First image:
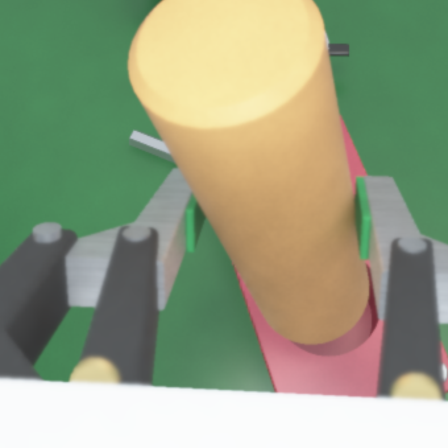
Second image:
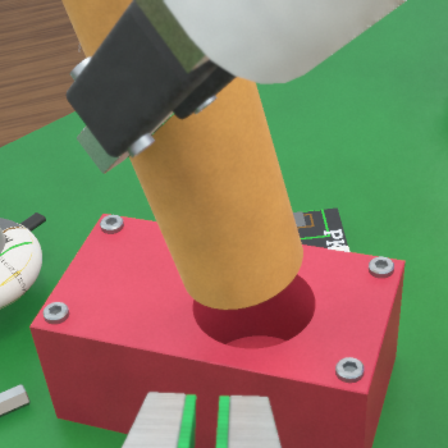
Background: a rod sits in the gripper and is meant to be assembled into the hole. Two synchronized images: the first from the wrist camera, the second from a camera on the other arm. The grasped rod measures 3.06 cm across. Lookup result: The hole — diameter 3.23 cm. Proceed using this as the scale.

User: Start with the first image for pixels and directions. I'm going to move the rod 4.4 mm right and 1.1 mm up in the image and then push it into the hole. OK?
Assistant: No. Swing the rod's back end 8.9° right and 7.7° down in the image, pivoting on its tip. Then make that move, and push it straight in.
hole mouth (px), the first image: (326, 298)
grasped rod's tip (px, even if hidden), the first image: (313, 290)
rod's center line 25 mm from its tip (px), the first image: (300, 253)
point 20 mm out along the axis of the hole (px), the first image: (330, 282)
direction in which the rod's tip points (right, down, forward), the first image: [0.17, 0.56, 0.81]
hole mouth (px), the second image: (253, 303)
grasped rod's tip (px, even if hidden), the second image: (244, 268)
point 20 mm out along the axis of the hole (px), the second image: (250, 245)
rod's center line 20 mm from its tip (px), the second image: (222, 208)
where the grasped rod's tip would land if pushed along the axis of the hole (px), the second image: (247, 315)
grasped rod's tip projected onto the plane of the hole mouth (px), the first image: (312, 302)
